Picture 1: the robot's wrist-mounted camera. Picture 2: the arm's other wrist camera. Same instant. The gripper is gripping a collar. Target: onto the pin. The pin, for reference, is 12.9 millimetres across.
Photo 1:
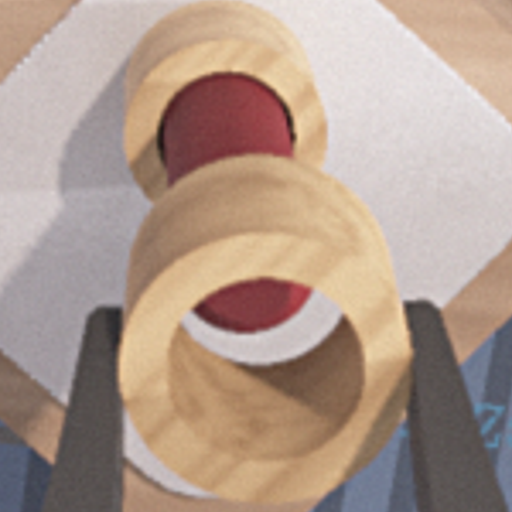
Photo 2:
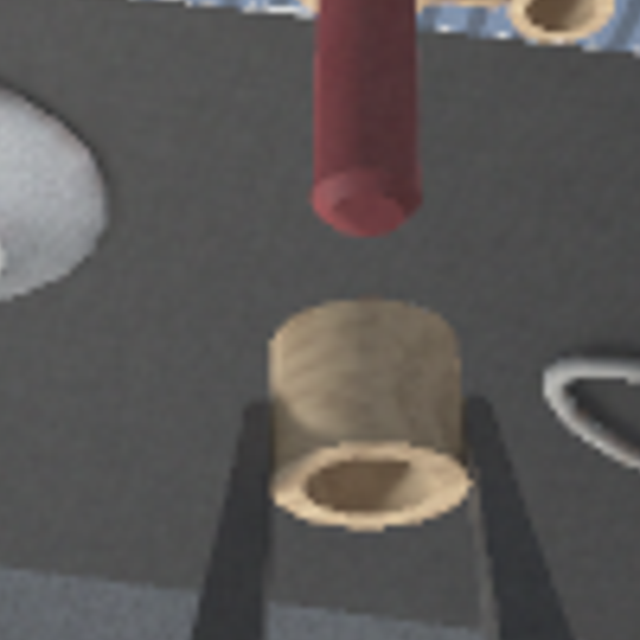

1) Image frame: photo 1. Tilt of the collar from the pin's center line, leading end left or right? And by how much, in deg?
right, 2°
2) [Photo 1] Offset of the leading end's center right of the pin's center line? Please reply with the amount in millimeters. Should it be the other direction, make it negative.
+0.9
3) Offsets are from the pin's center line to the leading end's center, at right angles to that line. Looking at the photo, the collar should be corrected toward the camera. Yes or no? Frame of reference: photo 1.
No
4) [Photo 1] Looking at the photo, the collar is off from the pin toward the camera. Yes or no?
Yes
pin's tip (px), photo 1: (247, 274)
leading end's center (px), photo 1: (259, 279)
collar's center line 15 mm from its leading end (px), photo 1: (264, 357)
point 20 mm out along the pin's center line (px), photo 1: (261, 369)
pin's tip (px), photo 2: (366, 215)
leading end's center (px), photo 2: (364, 345)
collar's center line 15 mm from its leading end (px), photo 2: (369, 467)
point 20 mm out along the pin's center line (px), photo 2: (366, 368)
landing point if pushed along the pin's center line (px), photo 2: (364, 239)
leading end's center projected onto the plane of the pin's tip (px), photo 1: (248, 217)
